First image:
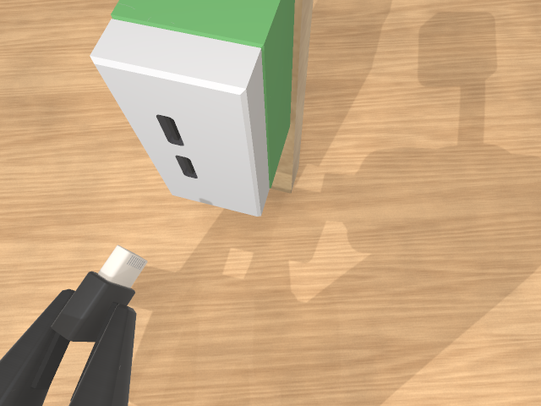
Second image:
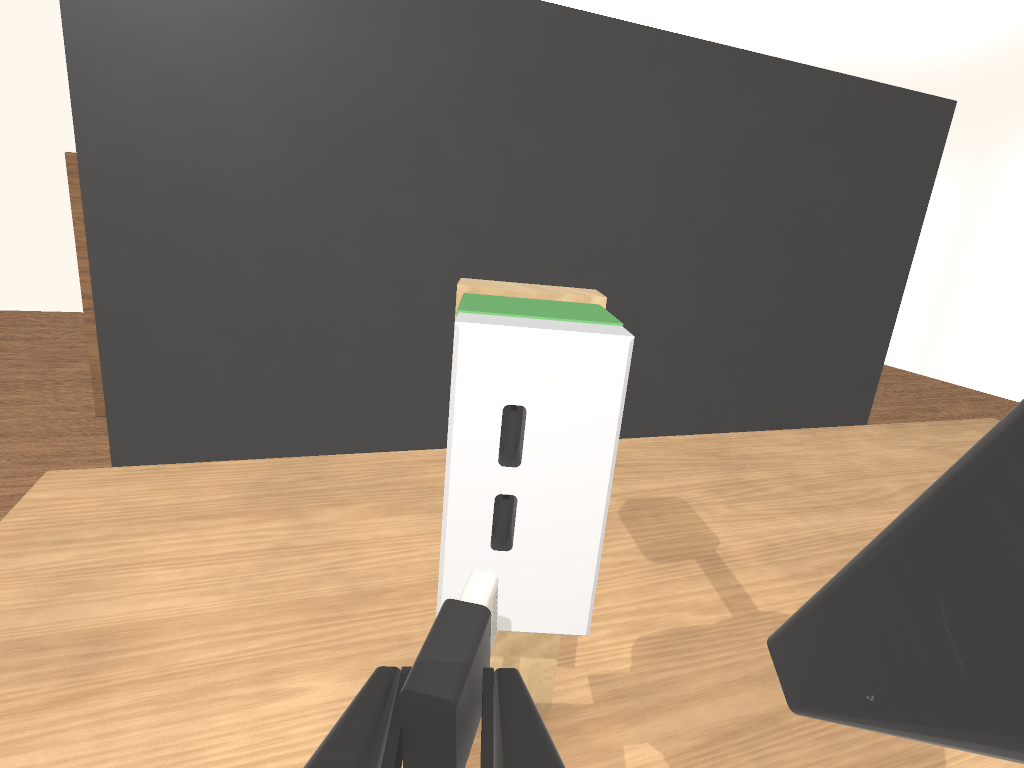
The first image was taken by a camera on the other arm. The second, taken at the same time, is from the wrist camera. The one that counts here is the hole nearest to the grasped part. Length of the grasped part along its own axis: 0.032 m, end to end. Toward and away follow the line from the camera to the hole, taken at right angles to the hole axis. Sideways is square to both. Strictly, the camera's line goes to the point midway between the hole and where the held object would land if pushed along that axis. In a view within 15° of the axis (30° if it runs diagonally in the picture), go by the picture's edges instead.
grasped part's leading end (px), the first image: [133, 253]
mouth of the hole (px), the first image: [186, 167]
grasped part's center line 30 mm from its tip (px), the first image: [82, 329]
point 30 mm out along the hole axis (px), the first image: [159, 236]
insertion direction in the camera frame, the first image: [0.27, -0.89, 0.38]
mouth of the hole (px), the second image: [503, 523]
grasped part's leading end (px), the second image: [484, 604]
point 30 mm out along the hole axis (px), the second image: [506, 591]
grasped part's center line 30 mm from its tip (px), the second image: [432, 735]
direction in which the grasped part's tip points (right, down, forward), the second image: [0.24, -0.34, 0.91]
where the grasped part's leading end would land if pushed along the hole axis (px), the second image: [486, 510]
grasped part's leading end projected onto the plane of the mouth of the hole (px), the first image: [173, 160]
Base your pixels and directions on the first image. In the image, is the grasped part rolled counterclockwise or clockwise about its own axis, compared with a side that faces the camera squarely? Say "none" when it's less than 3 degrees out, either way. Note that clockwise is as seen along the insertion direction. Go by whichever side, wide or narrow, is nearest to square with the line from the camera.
counterclockwise
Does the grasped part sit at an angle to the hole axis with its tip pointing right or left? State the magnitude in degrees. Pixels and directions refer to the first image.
right, 11.2 degrees
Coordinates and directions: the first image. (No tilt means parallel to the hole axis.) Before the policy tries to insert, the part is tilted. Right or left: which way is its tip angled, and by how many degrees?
Right, 11.2 degrees
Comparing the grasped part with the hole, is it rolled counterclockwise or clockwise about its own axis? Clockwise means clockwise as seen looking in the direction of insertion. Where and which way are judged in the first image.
counterclockwise
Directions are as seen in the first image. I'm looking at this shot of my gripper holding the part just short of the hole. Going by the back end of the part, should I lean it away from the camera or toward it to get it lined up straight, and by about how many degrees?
Toward the camera, 11.0°
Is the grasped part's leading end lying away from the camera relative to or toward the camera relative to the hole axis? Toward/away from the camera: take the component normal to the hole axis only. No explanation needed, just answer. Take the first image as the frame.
toward
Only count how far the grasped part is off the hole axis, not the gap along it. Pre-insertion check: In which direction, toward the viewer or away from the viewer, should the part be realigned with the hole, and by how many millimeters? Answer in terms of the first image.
Away from the viewer, 1.3 mm
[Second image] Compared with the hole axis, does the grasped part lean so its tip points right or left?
right
